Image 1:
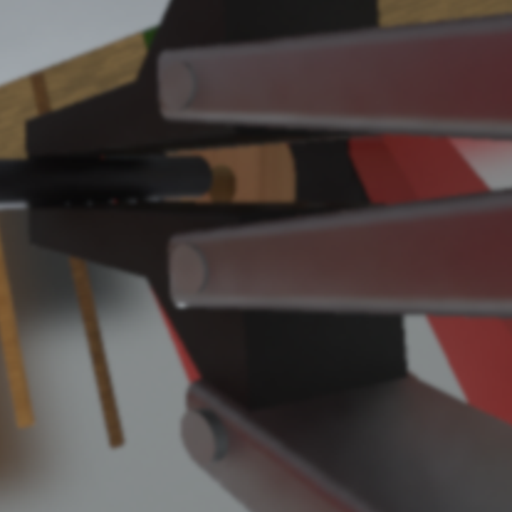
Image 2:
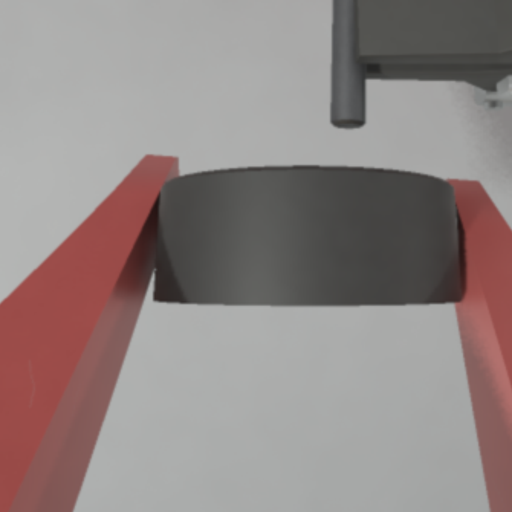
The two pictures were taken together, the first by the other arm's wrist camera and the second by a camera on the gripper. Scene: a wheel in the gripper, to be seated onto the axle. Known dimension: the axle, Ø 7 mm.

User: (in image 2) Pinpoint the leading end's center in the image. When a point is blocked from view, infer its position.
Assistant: (307, 188)

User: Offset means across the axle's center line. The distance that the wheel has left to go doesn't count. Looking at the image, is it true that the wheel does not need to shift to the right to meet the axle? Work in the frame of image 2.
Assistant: No

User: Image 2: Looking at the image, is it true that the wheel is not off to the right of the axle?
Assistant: Yes

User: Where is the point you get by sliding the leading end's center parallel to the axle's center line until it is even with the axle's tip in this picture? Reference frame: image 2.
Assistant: (309, 123)

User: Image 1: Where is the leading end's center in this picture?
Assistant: (221, 184)

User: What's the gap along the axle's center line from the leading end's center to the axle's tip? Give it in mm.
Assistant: 12.3 mm

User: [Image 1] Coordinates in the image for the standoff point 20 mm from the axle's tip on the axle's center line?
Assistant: (285, 172)

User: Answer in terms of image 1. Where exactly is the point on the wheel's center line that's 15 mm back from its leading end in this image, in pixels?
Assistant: (281, 186)

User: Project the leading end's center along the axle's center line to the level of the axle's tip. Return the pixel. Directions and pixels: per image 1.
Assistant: (168, 187)

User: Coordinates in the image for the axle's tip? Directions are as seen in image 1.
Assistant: (200, 175)

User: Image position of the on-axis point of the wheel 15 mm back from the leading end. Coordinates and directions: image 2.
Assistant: (307, 273)

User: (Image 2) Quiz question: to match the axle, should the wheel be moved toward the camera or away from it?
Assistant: Away from it

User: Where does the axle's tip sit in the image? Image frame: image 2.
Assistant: (347, 126)

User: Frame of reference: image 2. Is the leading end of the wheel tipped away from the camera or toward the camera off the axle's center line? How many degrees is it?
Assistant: Away, 3°

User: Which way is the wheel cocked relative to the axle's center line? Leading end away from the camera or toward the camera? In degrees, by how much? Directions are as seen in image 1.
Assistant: Away, 1°

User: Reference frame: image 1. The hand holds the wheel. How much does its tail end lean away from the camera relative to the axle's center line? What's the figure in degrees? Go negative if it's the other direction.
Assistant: -1
